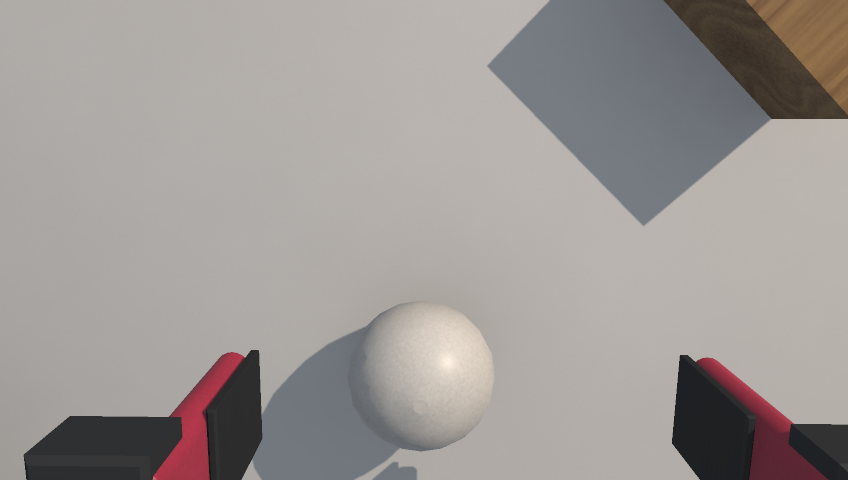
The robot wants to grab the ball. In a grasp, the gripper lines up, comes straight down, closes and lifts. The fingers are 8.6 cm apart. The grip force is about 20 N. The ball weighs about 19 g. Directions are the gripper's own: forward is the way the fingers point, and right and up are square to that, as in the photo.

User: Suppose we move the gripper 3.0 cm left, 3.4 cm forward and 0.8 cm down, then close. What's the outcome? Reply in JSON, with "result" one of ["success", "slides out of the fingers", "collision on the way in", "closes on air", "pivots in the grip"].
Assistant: {"result": "success"}

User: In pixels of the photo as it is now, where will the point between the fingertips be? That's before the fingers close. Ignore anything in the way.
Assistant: (343, 368)

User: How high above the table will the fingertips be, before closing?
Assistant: 2.2 cm

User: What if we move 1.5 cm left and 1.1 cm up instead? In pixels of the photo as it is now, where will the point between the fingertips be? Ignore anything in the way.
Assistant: (398, 345)

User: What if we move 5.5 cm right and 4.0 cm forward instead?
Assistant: (663, 336)

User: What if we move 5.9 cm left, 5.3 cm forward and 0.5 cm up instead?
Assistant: (249, 301)
